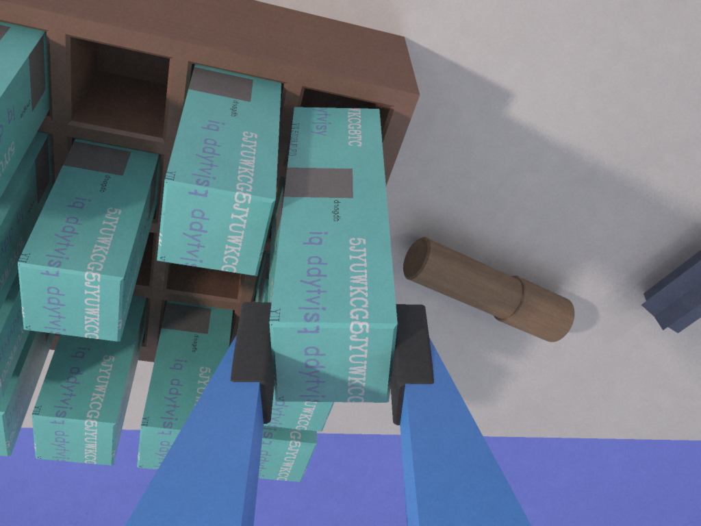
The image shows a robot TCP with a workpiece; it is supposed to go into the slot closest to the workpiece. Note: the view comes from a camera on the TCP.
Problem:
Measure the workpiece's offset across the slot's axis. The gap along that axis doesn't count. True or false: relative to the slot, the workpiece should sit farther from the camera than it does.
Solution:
False
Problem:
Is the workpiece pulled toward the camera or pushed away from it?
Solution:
pushed
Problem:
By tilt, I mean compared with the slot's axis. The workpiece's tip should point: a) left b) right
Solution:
a
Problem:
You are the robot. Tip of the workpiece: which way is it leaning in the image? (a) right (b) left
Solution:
a
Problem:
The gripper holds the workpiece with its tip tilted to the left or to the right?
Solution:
The tip is tilted to the right.
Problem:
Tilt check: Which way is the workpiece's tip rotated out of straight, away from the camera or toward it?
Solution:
The tip is rotated 2° away from the camera.
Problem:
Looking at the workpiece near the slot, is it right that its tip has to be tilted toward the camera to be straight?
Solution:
Yes
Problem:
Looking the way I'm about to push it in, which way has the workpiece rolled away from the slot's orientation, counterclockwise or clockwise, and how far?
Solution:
Counterclockwise, 13°.
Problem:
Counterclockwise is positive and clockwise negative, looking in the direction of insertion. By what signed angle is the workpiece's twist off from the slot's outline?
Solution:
+13°
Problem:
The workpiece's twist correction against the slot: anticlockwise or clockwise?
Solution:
The twist correction is clockwise.
